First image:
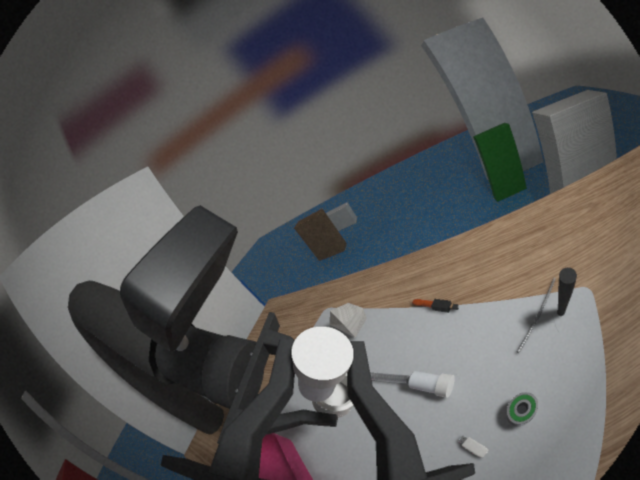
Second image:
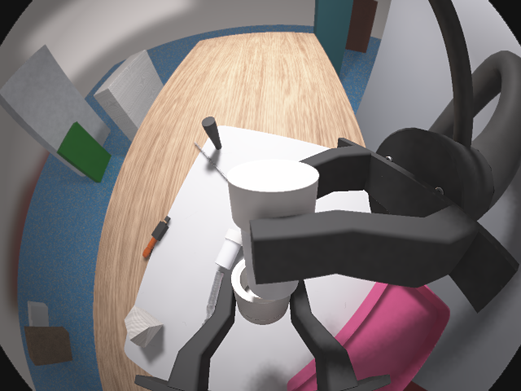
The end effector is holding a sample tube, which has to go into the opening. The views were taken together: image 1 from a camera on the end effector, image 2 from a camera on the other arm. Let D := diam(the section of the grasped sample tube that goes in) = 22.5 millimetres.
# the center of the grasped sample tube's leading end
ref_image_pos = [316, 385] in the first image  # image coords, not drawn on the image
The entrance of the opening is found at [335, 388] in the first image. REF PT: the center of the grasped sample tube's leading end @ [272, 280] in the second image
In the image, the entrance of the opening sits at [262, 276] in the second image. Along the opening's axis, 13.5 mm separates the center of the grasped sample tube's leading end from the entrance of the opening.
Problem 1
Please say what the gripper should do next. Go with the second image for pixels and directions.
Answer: Tilt the sample tube's rear end 3° nearer to the camera, pivoting on its leading end. Shift the sample tube 5 mm to the left and 12 mm further from the camera. Then slide it straight in.
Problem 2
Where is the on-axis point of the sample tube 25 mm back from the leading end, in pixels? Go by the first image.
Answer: [319, 371]
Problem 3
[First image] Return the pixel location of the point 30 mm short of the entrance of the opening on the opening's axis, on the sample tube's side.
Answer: [339, 373]
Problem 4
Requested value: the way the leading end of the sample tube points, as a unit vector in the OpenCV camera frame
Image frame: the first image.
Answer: [-0.07, 0.81, 0.58]
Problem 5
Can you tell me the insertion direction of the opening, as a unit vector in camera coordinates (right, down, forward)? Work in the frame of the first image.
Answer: [-0.01, 0.81, 0.59]
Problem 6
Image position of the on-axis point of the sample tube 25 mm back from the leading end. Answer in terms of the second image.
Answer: [273, 238]
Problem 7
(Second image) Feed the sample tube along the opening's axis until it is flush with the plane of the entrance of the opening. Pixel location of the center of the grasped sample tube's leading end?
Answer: [272, 294]
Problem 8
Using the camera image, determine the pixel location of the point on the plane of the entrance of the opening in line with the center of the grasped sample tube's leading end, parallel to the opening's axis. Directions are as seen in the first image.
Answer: [316, 391]
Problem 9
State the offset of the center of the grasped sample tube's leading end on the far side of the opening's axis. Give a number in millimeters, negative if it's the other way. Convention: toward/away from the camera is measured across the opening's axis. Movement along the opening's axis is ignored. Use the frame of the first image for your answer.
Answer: -4
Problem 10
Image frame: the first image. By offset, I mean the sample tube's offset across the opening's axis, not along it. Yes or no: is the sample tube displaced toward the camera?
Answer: Yes
